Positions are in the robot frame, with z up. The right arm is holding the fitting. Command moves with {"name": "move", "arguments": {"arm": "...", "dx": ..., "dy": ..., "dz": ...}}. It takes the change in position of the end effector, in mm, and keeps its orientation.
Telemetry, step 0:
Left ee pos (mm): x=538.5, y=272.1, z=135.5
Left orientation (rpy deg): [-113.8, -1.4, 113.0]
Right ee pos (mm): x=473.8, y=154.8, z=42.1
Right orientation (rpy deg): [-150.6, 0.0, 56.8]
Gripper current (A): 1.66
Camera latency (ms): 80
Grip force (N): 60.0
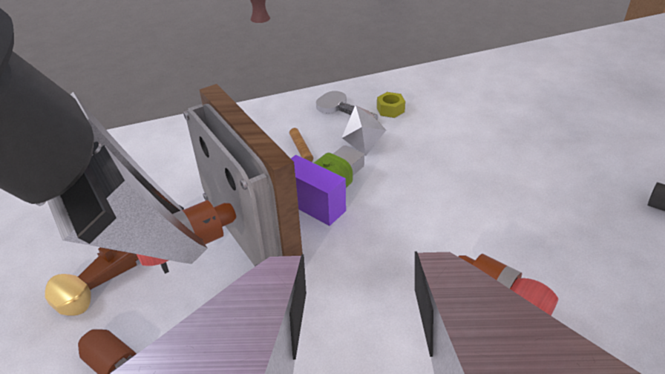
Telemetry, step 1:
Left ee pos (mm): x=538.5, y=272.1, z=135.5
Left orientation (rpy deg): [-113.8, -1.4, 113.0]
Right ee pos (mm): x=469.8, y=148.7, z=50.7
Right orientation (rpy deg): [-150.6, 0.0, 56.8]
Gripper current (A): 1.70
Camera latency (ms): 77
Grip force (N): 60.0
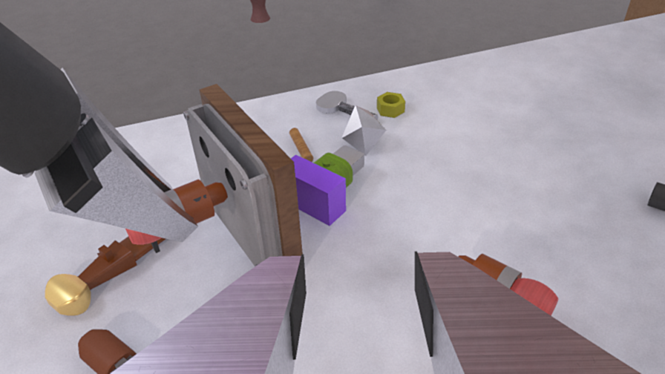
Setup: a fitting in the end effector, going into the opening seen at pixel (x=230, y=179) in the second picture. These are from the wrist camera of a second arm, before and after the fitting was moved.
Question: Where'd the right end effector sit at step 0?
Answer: x=473.8, y=154.8, z=42.1
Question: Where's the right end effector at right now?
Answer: x=469.8, y=148.7, z=50.7
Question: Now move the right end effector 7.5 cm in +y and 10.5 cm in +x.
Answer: {"name": "move", "arguments": {"arm": "right", "dx": 105.0, "dy": 75.0, "dz": 0.0}}
